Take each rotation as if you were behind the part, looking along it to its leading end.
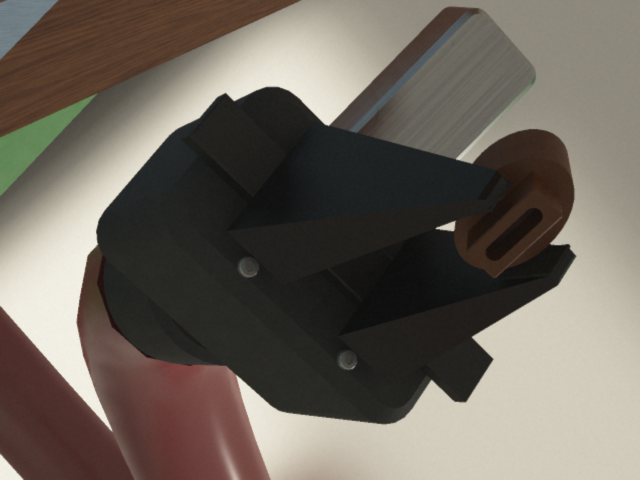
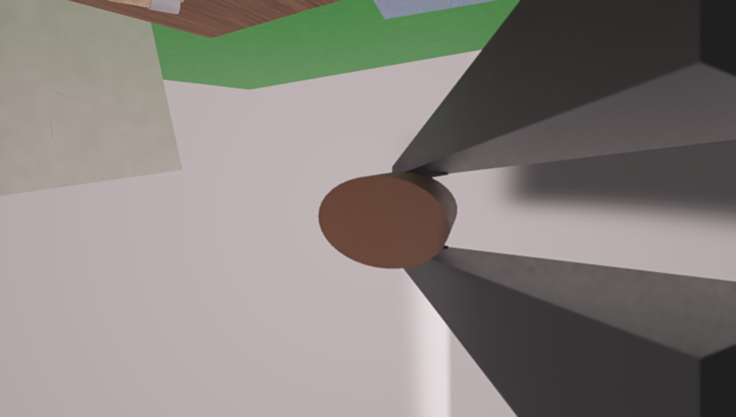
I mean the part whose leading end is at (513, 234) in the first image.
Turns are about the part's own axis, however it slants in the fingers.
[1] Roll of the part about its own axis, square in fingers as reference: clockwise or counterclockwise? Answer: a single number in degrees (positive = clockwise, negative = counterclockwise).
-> 6
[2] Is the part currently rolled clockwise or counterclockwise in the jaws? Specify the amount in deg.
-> clockwise, 6°
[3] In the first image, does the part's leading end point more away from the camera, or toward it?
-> toward
